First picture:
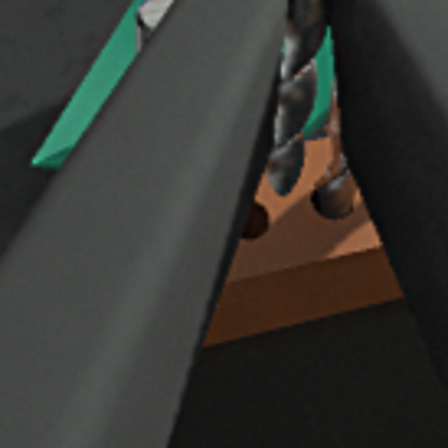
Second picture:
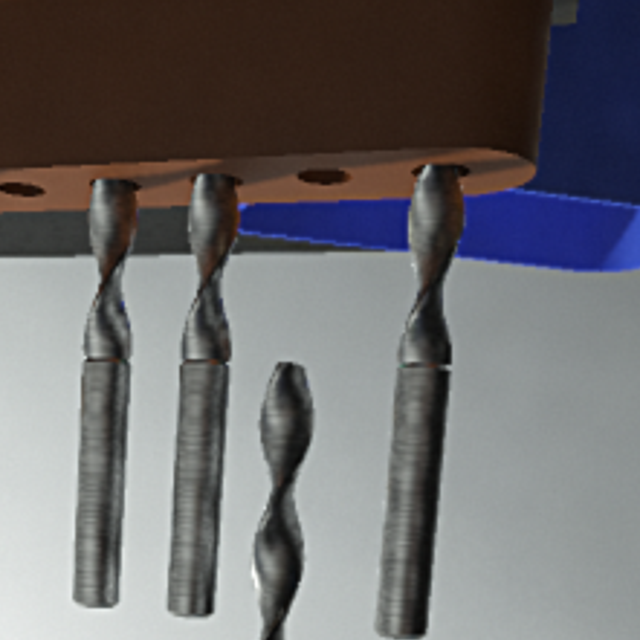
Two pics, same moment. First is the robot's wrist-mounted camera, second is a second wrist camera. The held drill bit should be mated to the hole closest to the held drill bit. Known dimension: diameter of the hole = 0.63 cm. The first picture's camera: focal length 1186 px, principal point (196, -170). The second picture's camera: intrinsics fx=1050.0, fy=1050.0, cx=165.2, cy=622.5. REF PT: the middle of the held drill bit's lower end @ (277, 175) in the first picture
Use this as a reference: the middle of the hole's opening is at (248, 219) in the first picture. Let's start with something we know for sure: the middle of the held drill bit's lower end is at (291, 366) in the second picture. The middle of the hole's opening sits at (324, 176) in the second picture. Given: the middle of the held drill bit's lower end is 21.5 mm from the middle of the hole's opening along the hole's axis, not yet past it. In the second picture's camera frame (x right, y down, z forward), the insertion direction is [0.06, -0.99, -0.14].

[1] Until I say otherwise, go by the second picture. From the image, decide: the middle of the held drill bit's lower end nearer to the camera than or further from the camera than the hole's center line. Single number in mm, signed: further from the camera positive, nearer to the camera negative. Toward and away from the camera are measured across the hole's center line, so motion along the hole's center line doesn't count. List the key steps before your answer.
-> The second picture: leading end at (291, 366), hole at (324, 176)
The first picture: leading end at (277, 175), hole at (248, 219)
Let g be the gap along the axis, d the offset away from the second picture's camera, and s the offset to the right in the second picture
s ≈ -2.2 mm
In the second picture it looks 19.2 mm out along the axis: 0.96 g + 0.26 d = 19.2
In the first picture it looks 5.7 mm out along the axis: 0.48 g + 0.87 d - 0.14 s = 5.7
Solving: g = 21.5 mm, d = -5.7 mm
So: -5.7
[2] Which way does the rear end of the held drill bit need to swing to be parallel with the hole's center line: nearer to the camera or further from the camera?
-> further
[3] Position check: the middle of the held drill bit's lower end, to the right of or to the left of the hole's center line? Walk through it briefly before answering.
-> Leading end at (291, 366), hole at (324, 176)
Gap along the axis ≈ 21.5 mm
Pushed straight in, it lands at (305, 160)
Its miss has a component of 20.0 px to the left
Scale that way ≈ 9.18 px/mm
Offset = 20.0 / 9.18 = 2.2 mm
So: left
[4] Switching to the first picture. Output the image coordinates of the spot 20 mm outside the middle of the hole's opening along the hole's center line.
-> (256, 142)
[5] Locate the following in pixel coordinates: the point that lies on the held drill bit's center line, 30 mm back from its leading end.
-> (297, 43)
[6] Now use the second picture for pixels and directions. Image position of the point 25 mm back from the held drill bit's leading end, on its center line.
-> (275, 593)
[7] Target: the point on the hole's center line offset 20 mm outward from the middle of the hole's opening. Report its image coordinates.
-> (311, 359)
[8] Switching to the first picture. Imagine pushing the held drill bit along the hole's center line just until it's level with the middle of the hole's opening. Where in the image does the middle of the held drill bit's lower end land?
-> (266, 257)
